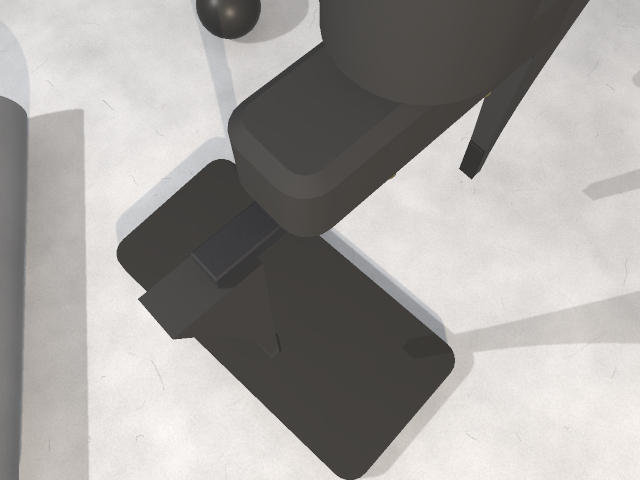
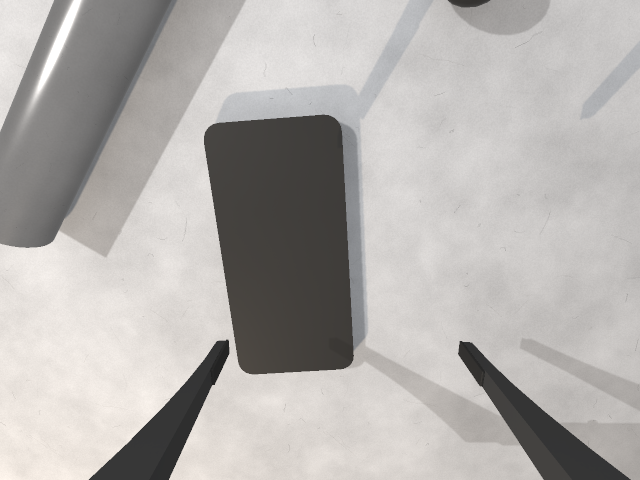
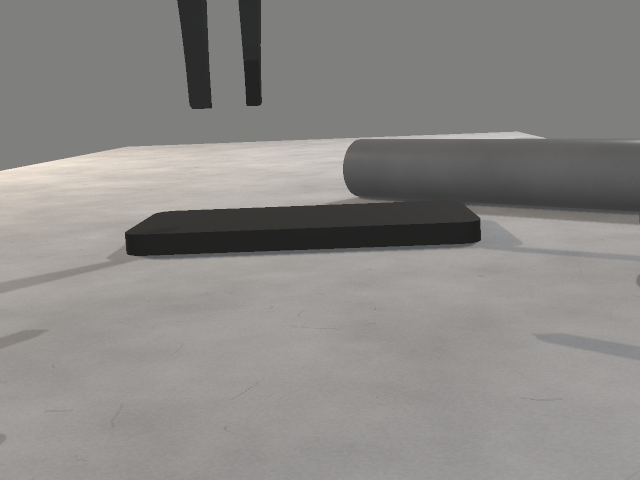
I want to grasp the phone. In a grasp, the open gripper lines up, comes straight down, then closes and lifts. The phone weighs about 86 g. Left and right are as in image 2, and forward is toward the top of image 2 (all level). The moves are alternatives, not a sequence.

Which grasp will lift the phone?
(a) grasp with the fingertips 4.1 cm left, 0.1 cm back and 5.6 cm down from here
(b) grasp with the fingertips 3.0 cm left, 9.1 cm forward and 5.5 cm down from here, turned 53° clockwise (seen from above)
(a)

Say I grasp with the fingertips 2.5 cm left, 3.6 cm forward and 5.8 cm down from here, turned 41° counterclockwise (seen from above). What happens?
A finger hits the phone on the way in.

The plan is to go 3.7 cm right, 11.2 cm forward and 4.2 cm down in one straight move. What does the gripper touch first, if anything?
Nothing
